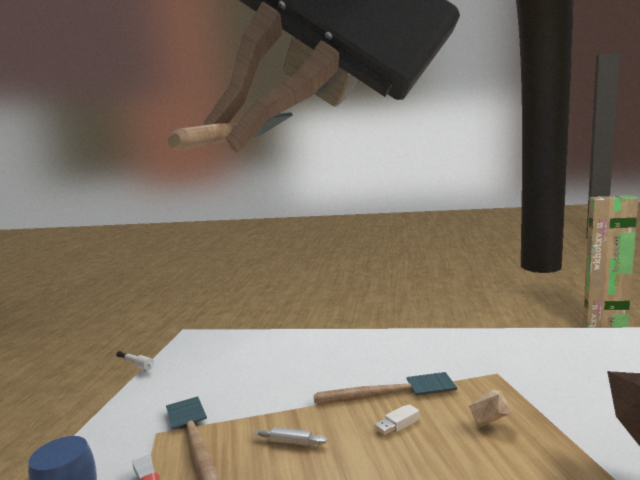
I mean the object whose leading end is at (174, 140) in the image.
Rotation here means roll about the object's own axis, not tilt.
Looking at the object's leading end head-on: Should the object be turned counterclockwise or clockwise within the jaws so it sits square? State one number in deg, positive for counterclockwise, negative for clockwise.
29
